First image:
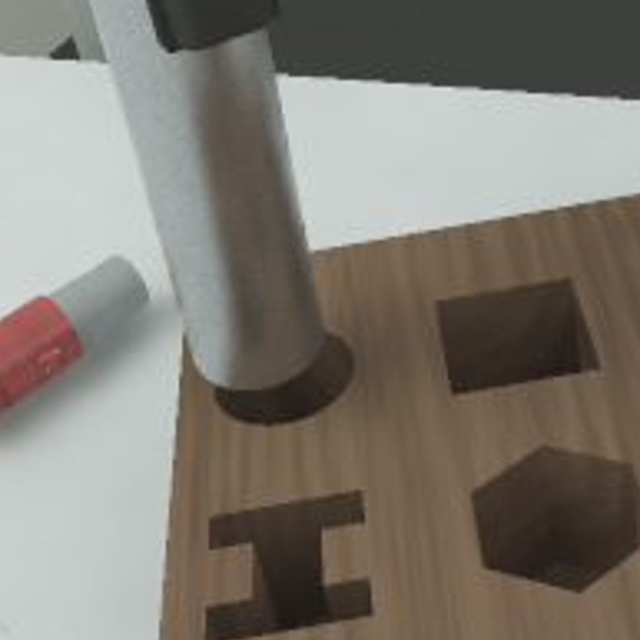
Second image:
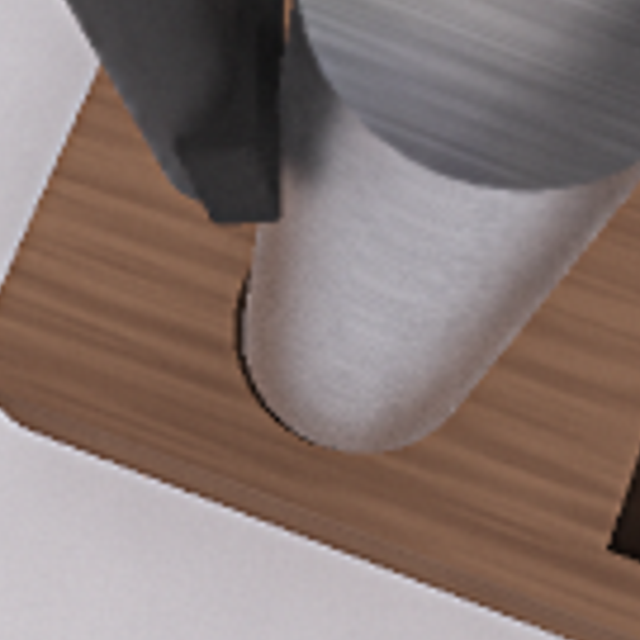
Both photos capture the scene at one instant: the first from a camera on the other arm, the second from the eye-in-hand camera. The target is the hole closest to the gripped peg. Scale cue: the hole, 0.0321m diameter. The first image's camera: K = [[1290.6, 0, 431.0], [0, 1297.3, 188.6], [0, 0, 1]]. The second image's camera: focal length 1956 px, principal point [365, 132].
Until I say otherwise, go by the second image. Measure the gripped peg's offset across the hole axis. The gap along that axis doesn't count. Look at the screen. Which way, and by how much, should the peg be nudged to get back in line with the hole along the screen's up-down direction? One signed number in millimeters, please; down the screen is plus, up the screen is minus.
-3.5 mm
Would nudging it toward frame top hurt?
No
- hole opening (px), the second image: [359, 326]
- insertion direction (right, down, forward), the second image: [0.01, 0.30, 0.95]
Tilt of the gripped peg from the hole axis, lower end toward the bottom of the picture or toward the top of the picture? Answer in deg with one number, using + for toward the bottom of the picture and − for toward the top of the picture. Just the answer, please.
0
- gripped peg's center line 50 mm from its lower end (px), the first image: [214, 157]
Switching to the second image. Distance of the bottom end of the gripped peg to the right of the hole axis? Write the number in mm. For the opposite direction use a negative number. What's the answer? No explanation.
0.7
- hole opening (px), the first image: [283, 374]
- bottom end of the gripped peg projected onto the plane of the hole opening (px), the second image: [364, 353]
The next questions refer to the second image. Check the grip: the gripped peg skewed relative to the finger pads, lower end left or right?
left
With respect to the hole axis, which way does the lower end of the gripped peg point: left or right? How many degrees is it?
left, 6 deg
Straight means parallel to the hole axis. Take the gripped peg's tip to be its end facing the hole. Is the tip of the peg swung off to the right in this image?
No.
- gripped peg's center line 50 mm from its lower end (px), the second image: [408, 227]
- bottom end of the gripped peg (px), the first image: [258, 339]
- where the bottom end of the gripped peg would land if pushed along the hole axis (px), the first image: [270, 382]
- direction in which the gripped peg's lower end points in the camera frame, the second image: [-0.09, 0.30, 0.95]
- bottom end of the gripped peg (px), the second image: [362, 333]
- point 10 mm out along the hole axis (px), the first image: [274, 340]
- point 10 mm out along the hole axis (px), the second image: [357, 309]
